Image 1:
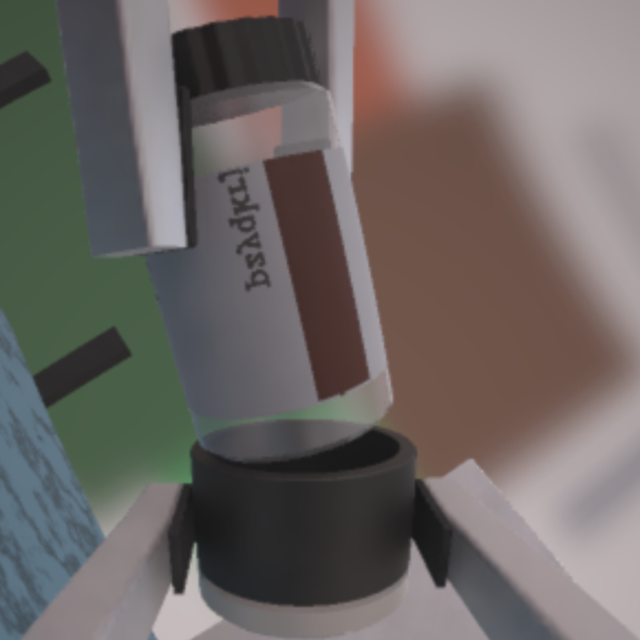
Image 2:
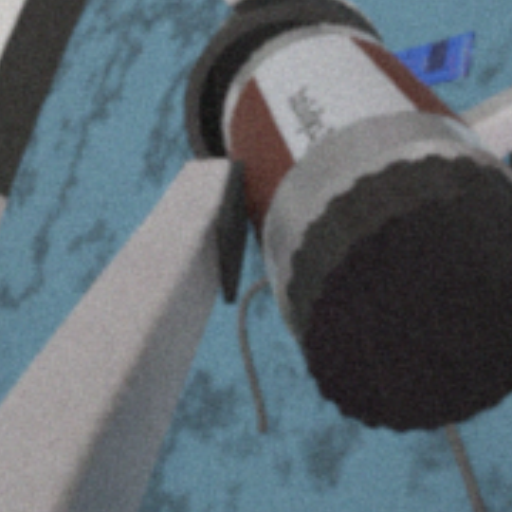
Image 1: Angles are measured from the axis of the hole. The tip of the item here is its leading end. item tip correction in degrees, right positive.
-12
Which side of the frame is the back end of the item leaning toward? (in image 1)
Left
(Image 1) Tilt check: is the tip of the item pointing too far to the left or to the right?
right
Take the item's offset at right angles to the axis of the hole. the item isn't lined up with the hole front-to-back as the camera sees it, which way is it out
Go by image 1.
forward, toward the camera
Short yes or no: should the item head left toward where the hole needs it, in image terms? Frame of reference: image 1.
No
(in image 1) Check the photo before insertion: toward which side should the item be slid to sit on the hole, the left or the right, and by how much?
The right, 1.5 mm
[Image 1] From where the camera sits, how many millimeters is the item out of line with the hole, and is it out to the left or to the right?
1.5 mm, to the left
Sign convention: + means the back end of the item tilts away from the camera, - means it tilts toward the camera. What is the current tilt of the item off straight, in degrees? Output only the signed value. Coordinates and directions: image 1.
-8
